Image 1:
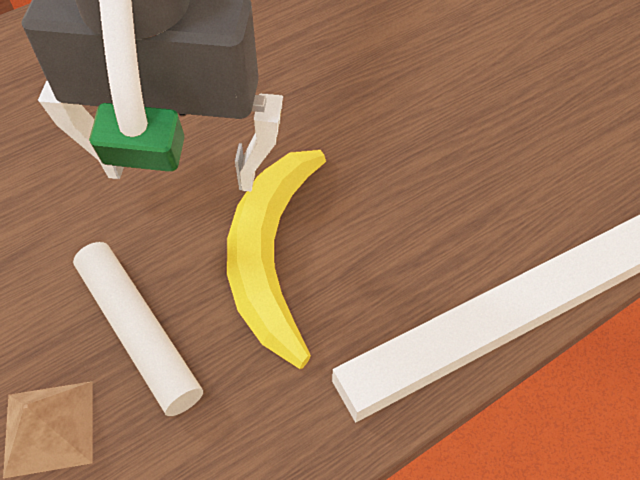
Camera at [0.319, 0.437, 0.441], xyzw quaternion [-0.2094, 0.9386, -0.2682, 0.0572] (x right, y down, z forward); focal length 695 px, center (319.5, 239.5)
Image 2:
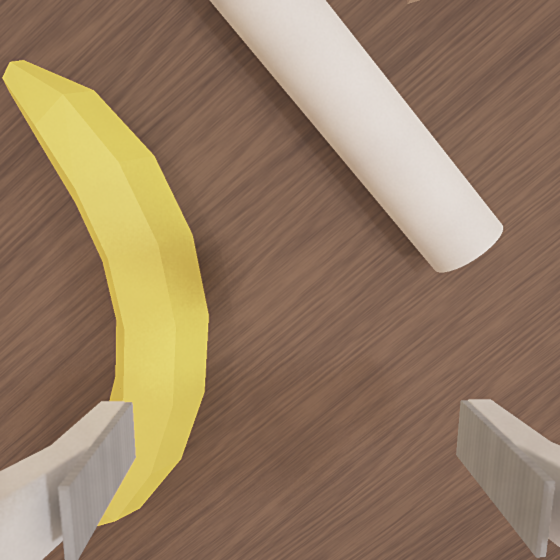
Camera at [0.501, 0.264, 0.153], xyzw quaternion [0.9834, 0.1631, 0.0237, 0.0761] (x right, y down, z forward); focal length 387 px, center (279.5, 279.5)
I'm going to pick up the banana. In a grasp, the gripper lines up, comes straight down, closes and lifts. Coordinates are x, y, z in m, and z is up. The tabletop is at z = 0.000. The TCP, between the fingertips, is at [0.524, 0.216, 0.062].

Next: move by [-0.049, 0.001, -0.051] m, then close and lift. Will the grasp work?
Yes
